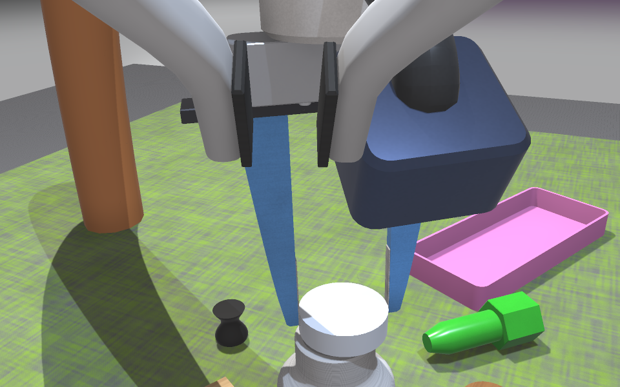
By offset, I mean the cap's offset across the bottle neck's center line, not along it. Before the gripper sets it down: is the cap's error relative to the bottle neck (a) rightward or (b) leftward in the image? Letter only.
a
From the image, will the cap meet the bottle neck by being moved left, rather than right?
Yes
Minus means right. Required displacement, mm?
4 mm
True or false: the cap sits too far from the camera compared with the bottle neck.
True
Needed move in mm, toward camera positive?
2 mm
